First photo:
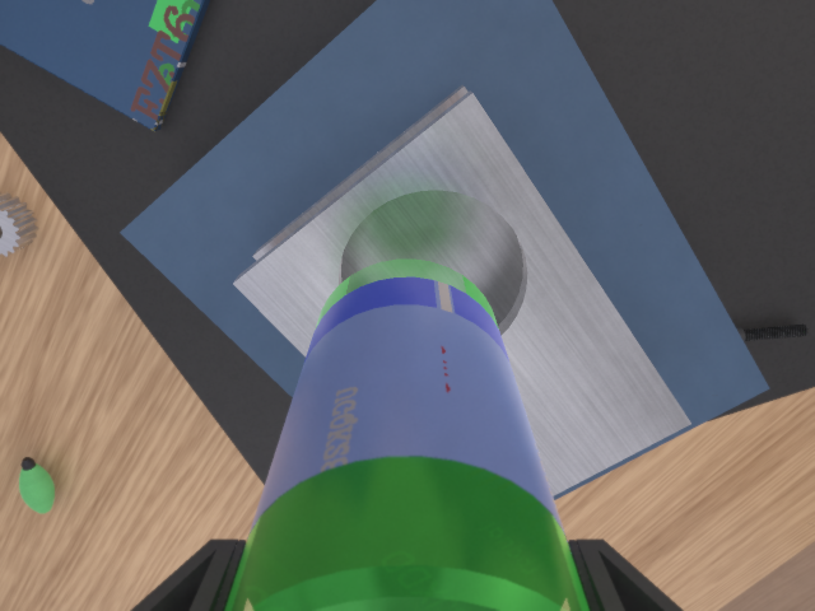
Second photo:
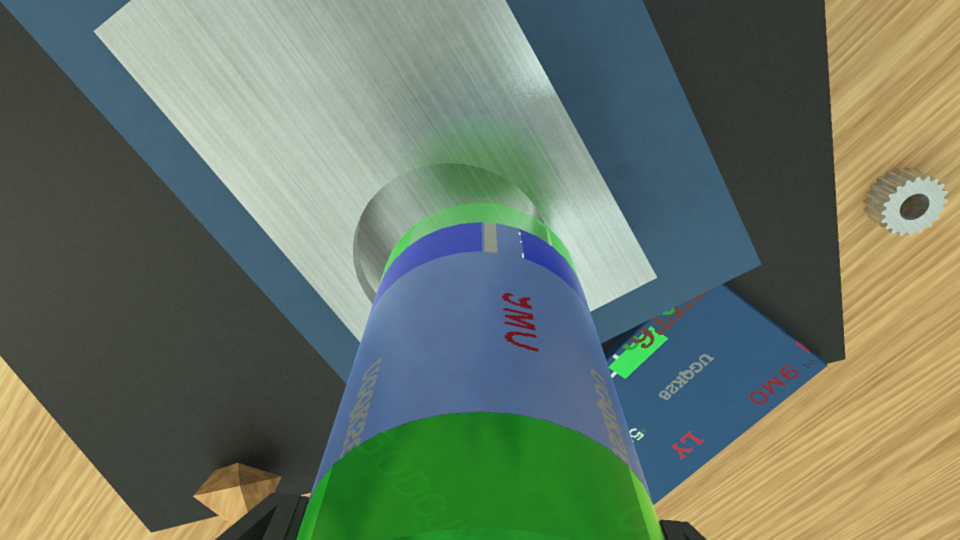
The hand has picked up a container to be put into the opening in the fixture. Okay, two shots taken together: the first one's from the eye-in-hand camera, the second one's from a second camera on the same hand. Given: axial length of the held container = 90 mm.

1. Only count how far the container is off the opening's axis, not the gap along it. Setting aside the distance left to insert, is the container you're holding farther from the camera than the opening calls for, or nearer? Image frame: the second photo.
Nearer

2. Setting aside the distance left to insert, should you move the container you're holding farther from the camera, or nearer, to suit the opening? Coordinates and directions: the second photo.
Farther
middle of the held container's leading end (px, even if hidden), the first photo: x=407, y=340
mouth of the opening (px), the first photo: x=432, y=284
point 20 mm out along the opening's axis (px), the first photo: x=436, y=313
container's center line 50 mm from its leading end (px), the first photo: x=407, y=476
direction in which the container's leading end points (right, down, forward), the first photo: [0.00, -0.45, 0.89]
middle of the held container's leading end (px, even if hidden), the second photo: x=480, y=291
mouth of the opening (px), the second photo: x=451, y=259
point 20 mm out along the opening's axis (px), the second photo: x=448, y=292
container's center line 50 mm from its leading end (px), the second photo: x=480, y=435
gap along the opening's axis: 26.6 mm
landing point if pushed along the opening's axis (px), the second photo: x=480, y=246
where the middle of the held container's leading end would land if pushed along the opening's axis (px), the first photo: x=407, y=298
